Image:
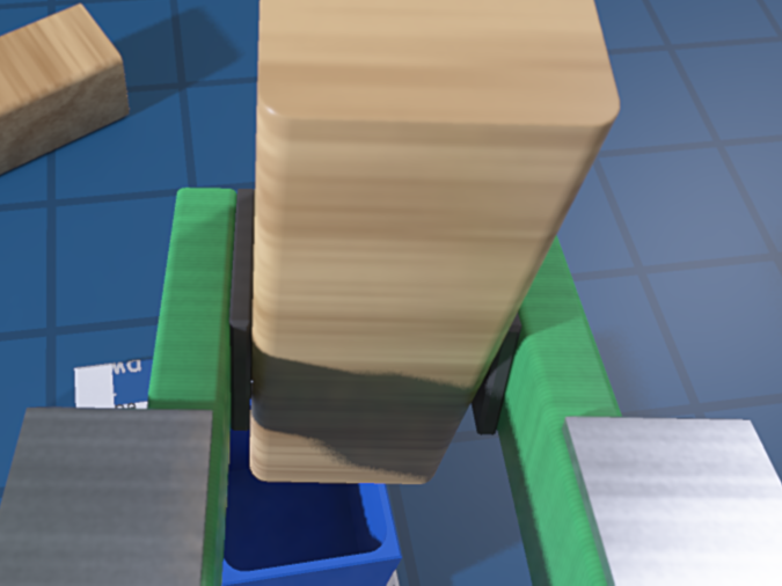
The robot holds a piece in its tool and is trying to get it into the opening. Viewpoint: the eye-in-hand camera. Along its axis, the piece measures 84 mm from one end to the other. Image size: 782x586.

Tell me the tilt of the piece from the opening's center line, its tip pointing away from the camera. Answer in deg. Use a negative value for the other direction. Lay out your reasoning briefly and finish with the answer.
If it were straight, the piece would be seen about 23° from end-on
It's seen about 23° from end-on
Its top leans 23 - 23 = 0°
=> 0
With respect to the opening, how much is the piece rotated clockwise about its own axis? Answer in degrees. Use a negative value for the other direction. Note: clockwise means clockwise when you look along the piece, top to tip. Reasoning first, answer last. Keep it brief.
Across its tip, its midline runs from (251,391) to (429,395)
Matched to the opening, that would run from (252,405) to (426,381)
So it's rolled about 9° clockwise
=> 9
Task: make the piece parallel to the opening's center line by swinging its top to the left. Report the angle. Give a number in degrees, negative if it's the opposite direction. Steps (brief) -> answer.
Tip at (340,393)
50 mm back along its center line: (378,216)
If it were straight, that would be at (382,214)
The difference has a component of 3.4 px to the left
At about 9.12 px/mm, that's 3.4 / 9.12 = 0.4 mm
Its top leans asin(0.4 / 50) = 0° that way
=> 0
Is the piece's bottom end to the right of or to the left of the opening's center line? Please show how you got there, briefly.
Tip at (340,393), opening at (294,477)
Gap along the axis ≈ 42.3 mm
Pushed straight in, it lands at (319,482)
Its miss has a component of 25.6 px to the right
Scale that way ≈ 5.32 px/mm
Offset = 25.6 / 5.32 = 4.8 mm
=> Right
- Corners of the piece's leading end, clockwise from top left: (254,311), (422,315), (437,484), (249,480)
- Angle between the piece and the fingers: 72°
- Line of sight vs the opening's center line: 18°
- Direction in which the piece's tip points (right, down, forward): [-0.03, 0.58, 0.81]
